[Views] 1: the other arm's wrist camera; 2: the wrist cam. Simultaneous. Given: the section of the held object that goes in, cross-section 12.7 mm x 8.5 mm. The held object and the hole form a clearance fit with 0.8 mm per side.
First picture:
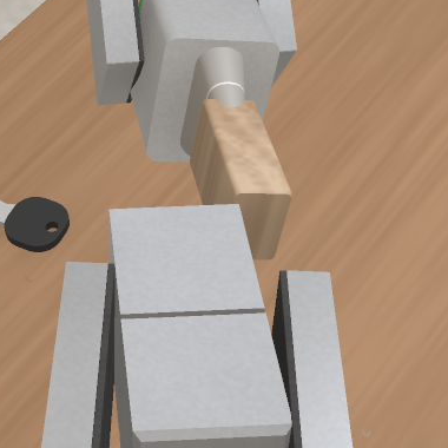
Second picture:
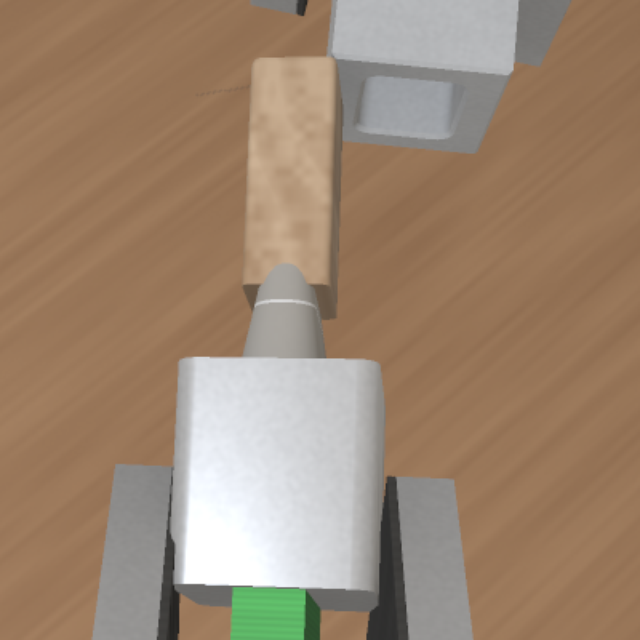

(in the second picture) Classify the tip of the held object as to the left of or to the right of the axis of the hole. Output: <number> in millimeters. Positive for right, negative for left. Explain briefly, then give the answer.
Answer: Leading end at x=299, y=82, hole at x=408, y=109
Gap along the axis ≈ 0.7 mm
Pushed straight in, it lands at x=299, y=75
Its miss has a component of 112.0 px left
Scale that way ≈ 9.62 px/mm
Offset = 112.0 / 9.62 = 11.6 mm
=> -11.6
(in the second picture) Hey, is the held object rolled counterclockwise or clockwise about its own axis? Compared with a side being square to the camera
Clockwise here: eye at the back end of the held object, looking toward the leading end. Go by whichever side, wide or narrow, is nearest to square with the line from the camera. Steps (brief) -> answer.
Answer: Across its leading end, its midline runs from x=259, y=82 to x=338, y=81
Square to the camera, that would run from x=259, y=81 to x=338, y=83
So it's rolled about 5° counterclockwise
=> counterclockwise
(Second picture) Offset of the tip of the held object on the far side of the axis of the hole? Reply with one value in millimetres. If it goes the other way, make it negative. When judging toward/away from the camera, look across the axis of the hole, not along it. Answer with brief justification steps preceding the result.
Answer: The second picture: leading end at x=299, y=82, hole at x=408, y=109
The first picture: leading end at x=255, y=227, hole at x=170, y=264
Let g be the gap along the axis, d the offset away from the second picture's camera, and s the offset to the right in the second picture
s ≈ -11.6 mm
In the second picture it looks -2.0 mm out along the axis: 0.92 g + 0.39 d + 0.01 s = -2.0
In the first picture it looks 3.4 mm out along the axis: 0.67 g - 0.73 d + 0.15 s = 3.4
Solving: g = 0.7 mm, d = -6.4 mm
=> -6.4
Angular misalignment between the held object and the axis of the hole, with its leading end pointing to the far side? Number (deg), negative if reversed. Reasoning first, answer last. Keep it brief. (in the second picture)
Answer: Leading end at x=299, y=82
50 mm back along its center line: x=280, y=568
If it were straight, that would be at x=248, y=566
The difference has a component of 0.0 px to the far side
At about 1.15 px/mm, that's 0.0 / 1.15 = 0.0 mm
Its back end leans asin(0.0 / 50) = 0° that way
=> 0
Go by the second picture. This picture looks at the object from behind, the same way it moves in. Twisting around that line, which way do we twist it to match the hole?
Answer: Clockwise.
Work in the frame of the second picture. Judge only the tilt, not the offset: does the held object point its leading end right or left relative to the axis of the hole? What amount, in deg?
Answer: left, 4°
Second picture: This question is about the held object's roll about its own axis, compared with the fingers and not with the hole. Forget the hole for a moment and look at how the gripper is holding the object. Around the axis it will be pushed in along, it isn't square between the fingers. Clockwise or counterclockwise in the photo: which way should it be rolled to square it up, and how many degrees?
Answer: clockwise, 7 degrees
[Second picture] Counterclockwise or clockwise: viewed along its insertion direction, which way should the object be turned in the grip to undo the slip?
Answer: It should be turned clockwise in the grip.
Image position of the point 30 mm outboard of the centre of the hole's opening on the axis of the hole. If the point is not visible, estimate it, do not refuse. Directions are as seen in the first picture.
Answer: x=151, y=145
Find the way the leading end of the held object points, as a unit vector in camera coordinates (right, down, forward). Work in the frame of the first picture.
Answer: [0.11, 0.64, -0.76]
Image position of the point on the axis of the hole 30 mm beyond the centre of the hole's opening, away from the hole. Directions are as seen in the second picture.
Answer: x=384, y=383
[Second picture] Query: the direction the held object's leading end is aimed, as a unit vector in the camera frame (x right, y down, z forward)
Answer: [0.05, -0.98, 0.19]
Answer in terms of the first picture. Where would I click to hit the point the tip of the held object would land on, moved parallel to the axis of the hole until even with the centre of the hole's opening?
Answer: x=256, y=230
